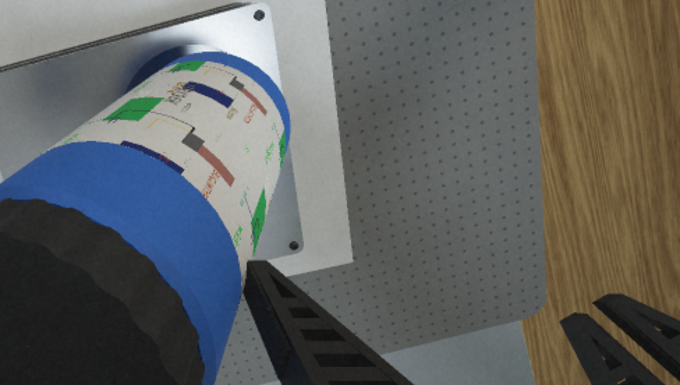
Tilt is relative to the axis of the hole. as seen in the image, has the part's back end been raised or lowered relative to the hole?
it's been lowered.
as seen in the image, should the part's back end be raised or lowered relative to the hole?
it should be raised.
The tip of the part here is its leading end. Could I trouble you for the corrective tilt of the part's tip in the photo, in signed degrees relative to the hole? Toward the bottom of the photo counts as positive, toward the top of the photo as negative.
+6°
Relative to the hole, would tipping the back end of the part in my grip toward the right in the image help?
Yes
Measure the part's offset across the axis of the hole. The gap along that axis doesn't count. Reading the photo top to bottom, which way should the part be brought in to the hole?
Toward the bottom
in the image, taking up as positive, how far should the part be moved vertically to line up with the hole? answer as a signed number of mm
-2.9 mm
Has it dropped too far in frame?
No
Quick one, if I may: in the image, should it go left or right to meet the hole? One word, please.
left
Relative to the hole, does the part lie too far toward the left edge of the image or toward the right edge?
It lies too far toward the right edge.
